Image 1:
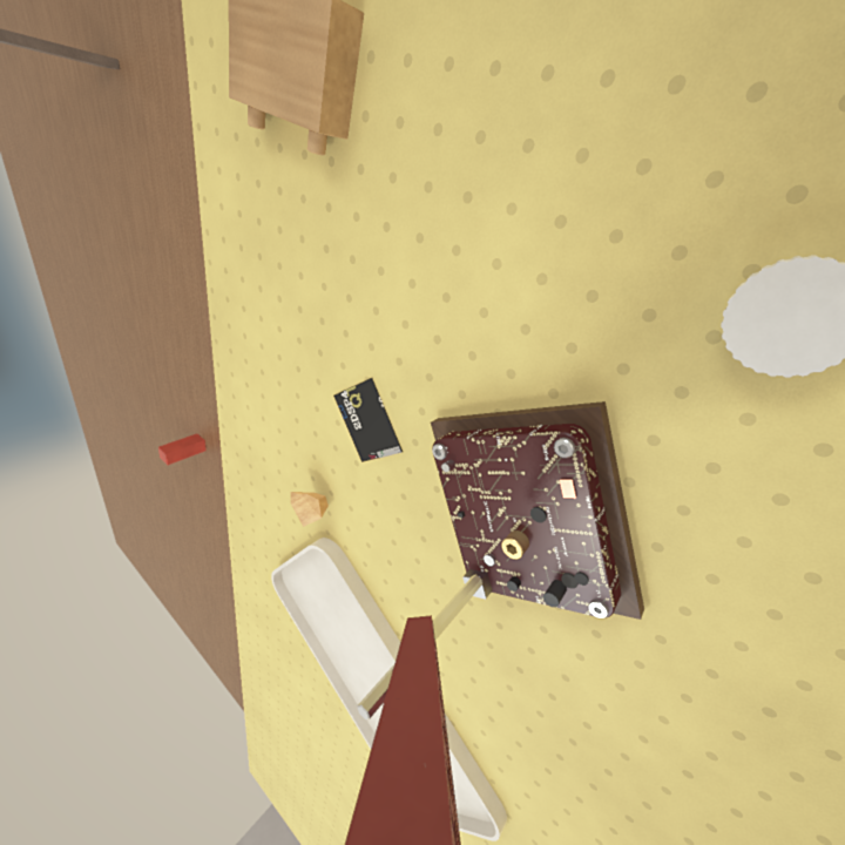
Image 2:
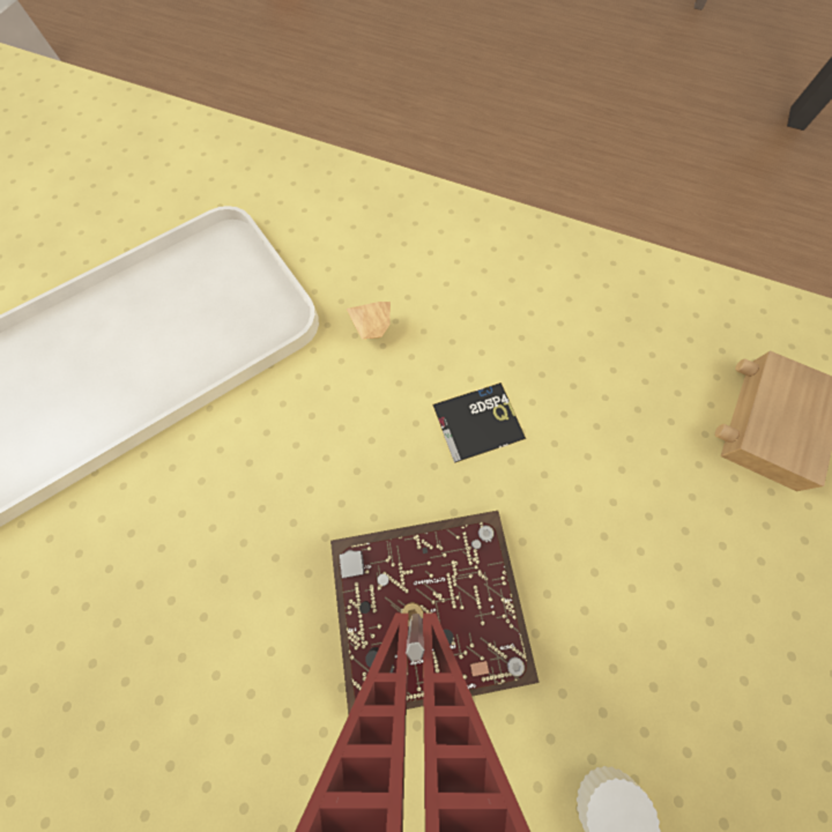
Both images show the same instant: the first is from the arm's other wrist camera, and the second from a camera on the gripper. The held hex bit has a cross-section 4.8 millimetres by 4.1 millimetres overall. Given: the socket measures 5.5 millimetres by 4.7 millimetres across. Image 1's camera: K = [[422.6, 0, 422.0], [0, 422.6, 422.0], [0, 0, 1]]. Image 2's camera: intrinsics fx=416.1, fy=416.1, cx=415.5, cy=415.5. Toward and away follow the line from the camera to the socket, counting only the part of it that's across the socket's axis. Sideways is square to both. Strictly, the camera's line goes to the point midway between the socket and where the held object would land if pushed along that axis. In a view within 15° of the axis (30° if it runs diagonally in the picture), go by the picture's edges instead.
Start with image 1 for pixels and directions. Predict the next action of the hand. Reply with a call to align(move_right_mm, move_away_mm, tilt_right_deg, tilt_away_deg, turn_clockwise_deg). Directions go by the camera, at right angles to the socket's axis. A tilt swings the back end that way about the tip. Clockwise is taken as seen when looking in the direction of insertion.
align(2.1, 0.8, 0, 1, -1)
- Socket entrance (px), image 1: (511, 549)
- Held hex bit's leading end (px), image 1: (477, 580)
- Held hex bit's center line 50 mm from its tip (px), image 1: (385, 686)
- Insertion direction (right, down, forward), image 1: [0.61, -0.32, 0.72]
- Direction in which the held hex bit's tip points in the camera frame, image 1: [0.60, -0.32, 0.73]
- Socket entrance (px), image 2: (412, 615)
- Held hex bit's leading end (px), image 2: (416, 619)
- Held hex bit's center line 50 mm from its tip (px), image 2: (415, 645)
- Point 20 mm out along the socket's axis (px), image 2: (411, 621)
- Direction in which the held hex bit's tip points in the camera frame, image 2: [0.01, 0.32, 0.95]
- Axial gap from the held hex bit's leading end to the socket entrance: 24.2 mm
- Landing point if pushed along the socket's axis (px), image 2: (416, 612)
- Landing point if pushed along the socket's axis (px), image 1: (508, 544)
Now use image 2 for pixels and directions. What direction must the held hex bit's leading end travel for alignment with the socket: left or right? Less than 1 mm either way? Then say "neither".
Left
